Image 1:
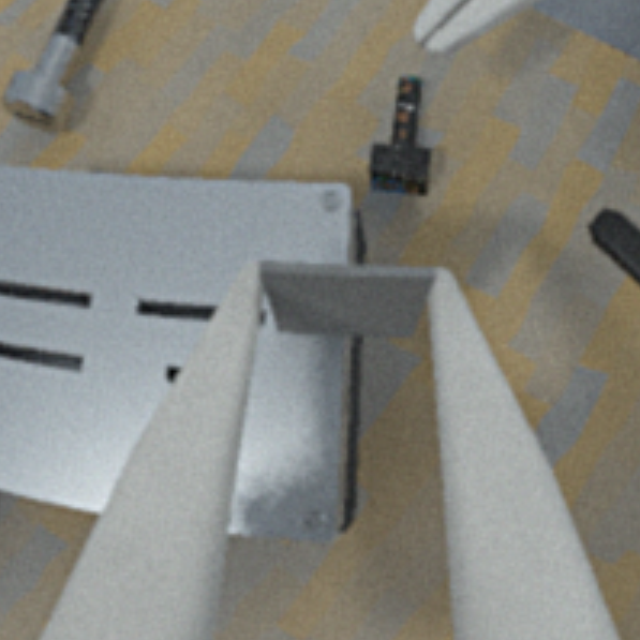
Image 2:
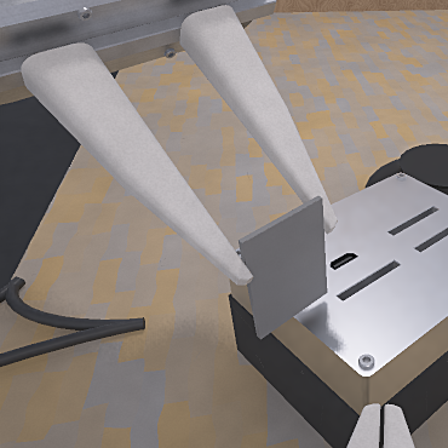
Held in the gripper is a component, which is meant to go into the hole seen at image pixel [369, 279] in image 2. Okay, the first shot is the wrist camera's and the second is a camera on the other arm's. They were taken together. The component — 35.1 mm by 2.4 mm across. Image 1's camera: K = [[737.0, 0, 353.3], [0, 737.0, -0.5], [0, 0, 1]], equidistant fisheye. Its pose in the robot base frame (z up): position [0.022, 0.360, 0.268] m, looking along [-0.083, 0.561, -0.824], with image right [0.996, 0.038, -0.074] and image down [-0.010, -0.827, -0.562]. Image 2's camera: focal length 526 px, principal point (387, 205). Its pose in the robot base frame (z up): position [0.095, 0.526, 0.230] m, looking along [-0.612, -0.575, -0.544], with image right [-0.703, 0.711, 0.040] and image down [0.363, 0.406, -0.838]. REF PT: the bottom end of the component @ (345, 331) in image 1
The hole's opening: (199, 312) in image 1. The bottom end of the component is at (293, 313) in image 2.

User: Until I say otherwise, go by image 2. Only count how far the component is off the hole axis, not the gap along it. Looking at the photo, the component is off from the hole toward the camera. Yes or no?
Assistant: Yes

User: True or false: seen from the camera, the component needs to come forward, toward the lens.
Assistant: False

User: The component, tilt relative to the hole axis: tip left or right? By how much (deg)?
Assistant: Right, 0.7°

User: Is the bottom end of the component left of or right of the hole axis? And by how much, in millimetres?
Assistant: Left, 34 mm

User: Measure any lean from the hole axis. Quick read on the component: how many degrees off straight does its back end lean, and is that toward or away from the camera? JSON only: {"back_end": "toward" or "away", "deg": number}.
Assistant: {"back_end": "toward", "deg": 7.2}

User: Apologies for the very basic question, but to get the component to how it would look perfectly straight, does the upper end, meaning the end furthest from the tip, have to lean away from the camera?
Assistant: Yes

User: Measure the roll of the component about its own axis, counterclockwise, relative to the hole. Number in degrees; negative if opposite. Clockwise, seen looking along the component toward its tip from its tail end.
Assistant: 0.7

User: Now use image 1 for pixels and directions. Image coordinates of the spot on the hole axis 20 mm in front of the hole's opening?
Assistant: (178, 298)

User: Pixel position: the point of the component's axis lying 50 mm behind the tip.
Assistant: (347, 275)

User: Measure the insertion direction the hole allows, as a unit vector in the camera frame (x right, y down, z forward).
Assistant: [0.07, 0.56, 0.82]

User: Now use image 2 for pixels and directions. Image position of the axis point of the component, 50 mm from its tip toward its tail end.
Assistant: (283, 226)

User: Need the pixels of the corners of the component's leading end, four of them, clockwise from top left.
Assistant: (257, 336), (323, 290), (327, 293), (260, 339)

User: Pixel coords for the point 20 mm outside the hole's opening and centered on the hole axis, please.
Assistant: (370, 245)

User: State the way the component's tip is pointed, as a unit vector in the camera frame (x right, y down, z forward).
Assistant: [-0.04, 0.76, 0.64]

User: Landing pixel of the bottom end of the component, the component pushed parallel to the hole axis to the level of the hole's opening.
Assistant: (294, 318)

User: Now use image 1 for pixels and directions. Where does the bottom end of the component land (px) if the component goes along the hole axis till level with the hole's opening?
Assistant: (346, 333)
